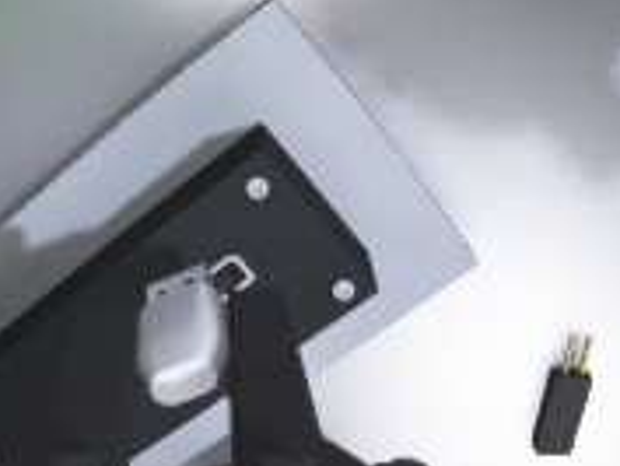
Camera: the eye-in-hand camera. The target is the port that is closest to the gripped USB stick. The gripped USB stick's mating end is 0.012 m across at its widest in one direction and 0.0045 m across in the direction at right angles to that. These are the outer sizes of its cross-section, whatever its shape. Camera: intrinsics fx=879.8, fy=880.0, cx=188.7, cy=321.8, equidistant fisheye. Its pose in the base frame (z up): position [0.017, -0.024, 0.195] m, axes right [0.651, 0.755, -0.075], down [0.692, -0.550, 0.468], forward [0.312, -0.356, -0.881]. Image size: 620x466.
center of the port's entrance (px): (217, 285)
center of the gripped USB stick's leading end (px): (180, 284)
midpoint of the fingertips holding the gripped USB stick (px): (182, 320)
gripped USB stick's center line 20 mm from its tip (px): (182, 335)
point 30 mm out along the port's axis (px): (210, 357)
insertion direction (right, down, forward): [0.07, -0.47, 0.88]
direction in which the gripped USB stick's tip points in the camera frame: [-0.02, -0.46, 0.89]
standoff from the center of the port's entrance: 18 mm
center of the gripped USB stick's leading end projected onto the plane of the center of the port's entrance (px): (187, 246)
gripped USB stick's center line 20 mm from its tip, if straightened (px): (170, 335)
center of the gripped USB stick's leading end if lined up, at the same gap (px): (213, 326)

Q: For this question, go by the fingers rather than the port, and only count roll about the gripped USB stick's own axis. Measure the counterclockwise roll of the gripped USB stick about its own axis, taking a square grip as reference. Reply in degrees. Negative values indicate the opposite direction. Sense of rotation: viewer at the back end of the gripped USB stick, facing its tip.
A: 25

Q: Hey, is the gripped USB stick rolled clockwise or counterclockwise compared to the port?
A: clockwise

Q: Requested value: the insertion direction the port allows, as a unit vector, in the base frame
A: [0.00, 0.00, -1.00]

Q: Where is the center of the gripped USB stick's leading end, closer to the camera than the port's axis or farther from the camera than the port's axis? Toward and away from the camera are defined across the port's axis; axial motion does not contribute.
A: closer

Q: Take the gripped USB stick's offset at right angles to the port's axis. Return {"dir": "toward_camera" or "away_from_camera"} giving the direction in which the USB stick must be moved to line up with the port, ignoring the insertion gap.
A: {"dir": "away_from_camera"}

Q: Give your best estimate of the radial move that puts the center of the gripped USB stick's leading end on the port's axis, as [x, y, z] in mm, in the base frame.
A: [10.8, -0.9, 0.0]

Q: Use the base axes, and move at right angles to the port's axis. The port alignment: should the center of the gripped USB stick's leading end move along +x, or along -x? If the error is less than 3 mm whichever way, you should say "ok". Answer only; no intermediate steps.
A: +x

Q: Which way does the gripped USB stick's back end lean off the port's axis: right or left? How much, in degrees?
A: 6° right

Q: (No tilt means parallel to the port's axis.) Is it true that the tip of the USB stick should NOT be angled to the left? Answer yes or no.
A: yes

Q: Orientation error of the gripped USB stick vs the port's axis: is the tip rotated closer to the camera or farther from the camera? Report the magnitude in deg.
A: 1° farther

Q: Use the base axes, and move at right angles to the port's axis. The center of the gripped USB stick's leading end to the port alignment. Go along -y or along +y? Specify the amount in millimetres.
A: 1 mm -y
